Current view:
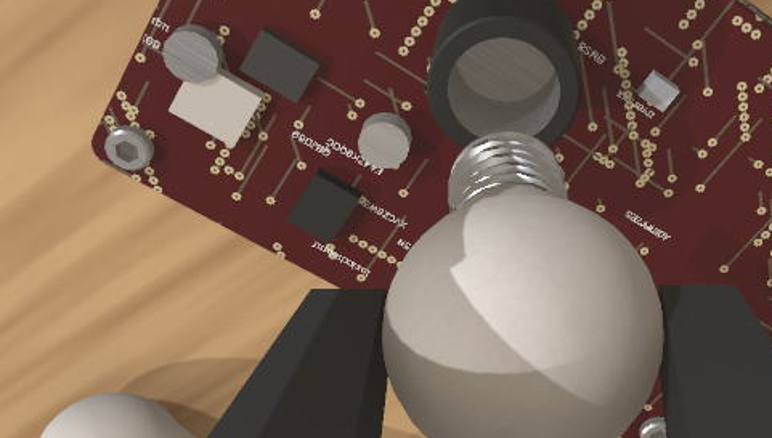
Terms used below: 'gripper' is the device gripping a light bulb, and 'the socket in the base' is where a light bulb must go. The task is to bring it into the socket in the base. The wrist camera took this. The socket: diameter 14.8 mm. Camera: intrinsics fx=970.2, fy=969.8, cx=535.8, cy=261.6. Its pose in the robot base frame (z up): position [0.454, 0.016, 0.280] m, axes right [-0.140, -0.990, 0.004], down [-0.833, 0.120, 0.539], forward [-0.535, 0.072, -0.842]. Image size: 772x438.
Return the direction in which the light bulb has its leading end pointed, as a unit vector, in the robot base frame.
[0.02, 0.07, -1.00]
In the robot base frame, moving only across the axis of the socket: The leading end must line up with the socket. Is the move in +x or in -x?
+x
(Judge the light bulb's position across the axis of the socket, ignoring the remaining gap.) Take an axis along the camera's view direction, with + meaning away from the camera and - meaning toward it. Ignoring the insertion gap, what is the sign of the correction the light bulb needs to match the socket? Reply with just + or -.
-
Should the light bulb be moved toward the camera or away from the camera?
toward the camera
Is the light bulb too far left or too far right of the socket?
right
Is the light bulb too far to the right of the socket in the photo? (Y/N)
Y
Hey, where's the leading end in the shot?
(506, 181)
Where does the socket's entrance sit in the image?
(503, 92)
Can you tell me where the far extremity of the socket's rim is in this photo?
(501, 142)
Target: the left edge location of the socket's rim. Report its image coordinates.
(447, 88)
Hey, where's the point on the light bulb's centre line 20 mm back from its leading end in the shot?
(516, 273)
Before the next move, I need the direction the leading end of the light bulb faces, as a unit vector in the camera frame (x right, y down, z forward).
[-0.08, -0.54, 0.84]
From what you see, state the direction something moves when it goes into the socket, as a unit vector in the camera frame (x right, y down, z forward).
[0.00, -0.54, 0.84]
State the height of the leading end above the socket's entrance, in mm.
17
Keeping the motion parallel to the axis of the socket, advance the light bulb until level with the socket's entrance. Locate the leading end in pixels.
(508, 123)
